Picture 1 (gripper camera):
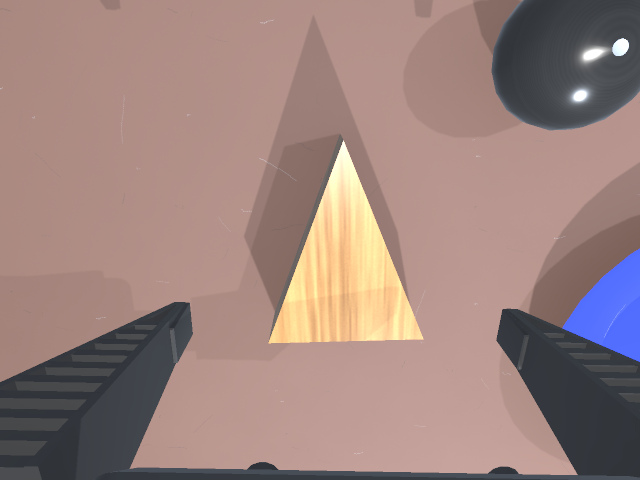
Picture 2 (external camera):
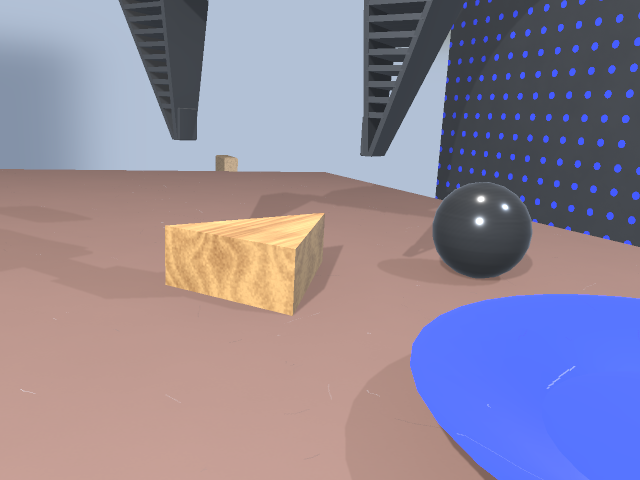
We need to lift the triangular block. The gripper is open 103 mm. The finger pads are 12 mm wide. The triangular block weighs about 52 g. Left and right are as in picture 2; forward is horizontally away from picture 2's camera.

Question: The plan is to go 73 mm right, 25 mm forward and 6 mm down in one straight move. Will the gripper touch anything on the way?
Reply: No.
